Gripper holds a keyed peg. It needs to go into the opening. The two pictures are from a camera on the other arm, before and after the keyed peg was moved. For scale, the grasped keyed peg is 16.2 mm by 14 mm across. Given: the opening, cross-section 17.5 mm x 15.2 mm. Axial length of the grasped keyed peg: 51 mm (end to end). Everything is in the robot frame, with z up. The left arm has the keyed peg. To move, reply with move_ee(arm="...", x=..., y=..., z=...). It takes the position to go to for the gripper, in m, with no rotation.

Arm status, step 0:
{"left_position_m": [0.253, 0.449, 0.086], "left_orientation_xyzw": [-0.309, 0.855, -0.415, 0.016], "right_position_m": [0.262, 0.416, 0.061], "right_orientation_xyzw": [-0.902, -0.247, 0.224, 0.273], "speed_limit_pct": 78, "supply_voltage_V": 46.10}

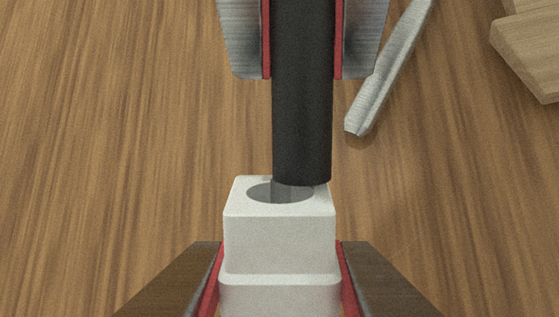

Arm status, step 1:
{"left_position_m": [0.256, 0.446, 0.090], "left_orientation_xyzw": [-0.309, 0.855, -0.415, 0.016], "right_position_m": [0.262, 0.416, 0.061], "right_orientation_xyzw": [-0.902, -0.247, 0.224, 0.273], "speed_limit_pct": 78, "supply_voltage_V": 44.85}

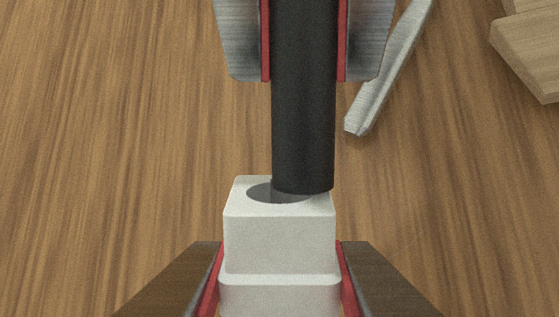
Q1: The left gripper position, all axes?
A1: [0.256, 0.446, 0.090]

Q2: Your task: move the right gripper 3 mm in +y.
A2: move_ee(arm="right", x=0.262, y=0.419, z=0.061)

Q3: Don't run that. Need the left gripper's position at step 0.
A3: [0.253, 0.449, 0.086]
